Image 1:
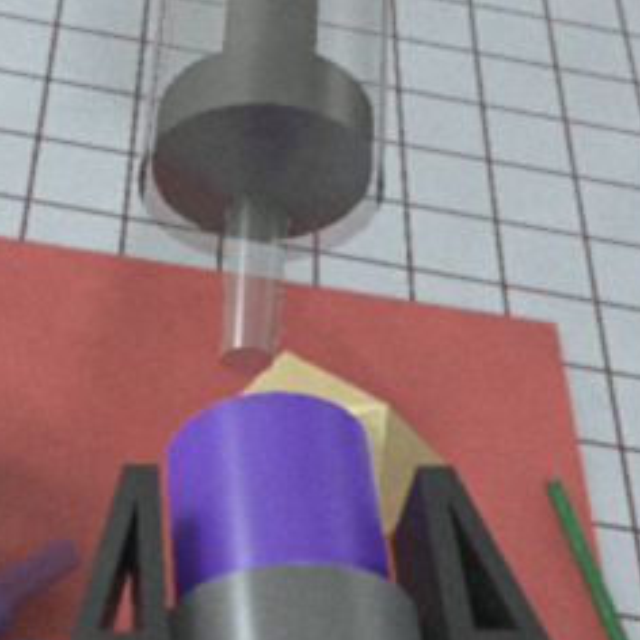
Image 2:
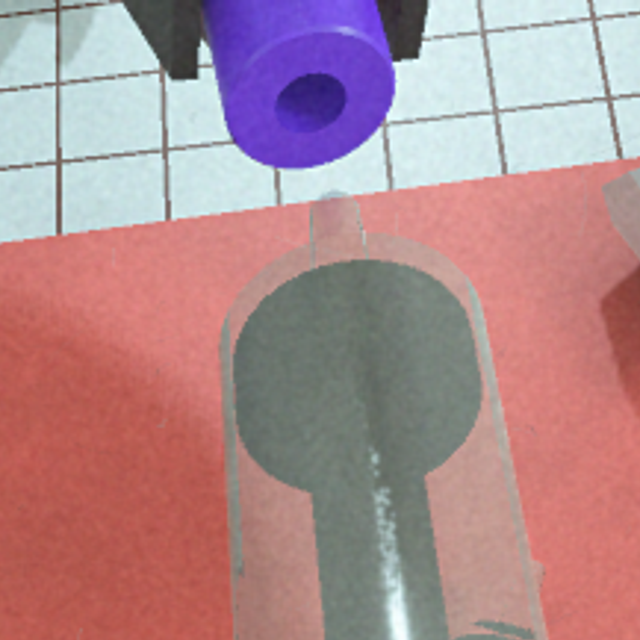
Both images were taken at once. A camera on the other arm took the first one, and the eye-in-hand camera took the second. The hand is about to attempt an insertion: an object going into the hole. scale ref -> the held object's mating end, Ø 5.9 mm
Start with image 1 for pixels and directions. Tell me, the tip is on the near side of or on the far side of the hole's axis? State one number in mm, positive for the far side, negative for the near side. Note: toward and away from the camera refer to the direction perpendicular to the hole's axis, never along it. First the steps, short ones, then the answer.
Image 1: tip at (247, 361), hole at (266, 453)
Image 2: tip at (333, 212), hole at (310, 103)
Let g be the gap along the axis, d the offset away from image 1's camera, and s the offset to the right in image 1
s ≈ -0.7 mm
In image 1 it looks 8.3 mm out along the axis: 0.79 g - 0.61 d = 8.3
In image 2 it looks 9.8 mm out along the axis: 0.67 g + 0.66 d - 0.34 s = 9.8
Solving: g = 12.2 mm, d = 2.1 mm
Final answer: 2.1

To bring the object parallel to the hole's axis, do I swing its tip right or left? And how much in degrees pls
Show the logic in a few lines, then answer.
Tip at (247, 361)
30 mm back along its center line: (265, 101)
If it were straight, that would be at (223, 134)
The difference has a component of 44.7 px right
At about 10.25 px/mm, that's 44.7 / 10.25 = 4.4 mm
Its back end leans asin(4.4 / 30) = 8° that way, so its tip points left
Final answer: 8 degrees right

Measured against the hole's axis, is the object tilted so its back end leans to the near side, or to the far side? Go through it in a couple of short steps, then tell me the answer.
Tip at (247, 361)
30 mm back along its center line: (265, 101)
If it were straight, that would be at (223, 134)
The difference has a component of 31.1 px to the near side
At about 8.0 px/mm, that's 31.1 / 8.0 = 3.9 mm
Its back end leans asin(3.9 / 30) = 7° that way, so its tip points to the far side
Final answer: near side

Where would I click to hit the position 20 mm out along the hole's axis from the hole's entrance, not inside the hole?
(247, 278)

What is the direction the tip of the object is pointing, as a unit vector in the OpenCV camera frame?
[-0.11, 0.89, -0.43]

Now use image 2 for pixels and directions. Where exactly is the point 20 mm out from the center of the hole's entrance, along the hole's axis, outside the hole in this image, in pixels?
(348, 257)

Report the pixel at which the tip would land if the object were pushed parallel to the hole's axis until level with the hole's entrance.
(311, 122)

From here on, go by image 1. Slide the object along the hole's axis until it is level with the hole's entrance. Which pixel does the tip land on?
(258, 469)
